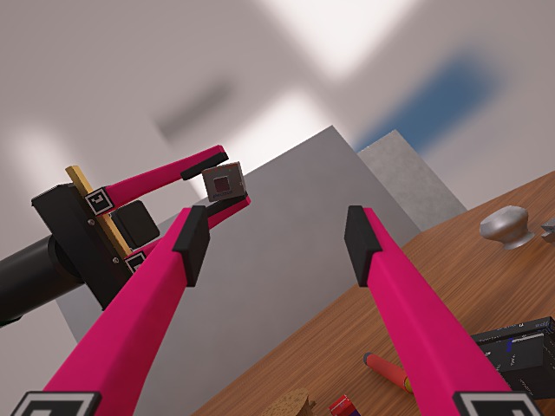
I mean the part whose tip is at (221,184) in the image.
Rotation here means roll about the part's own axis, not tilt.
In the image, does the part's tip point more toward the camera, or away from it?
toward
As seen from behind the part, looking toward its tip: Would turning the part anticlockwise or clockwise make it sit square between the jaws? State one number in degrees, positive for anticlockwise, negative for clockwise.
-14
